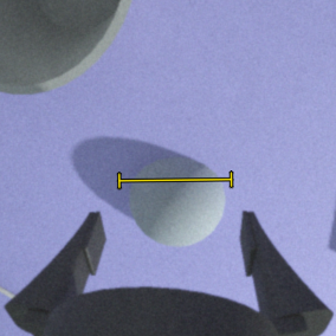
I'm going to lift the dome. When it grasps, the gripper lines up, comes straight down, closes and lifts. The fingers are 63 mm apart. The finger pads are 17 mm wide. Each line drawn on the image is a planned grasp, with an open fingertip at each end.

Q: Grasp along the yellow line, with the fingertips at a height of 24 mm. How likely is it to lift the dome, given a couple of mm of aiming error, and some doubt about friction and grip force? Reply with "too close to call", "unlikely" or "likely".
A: unlikely
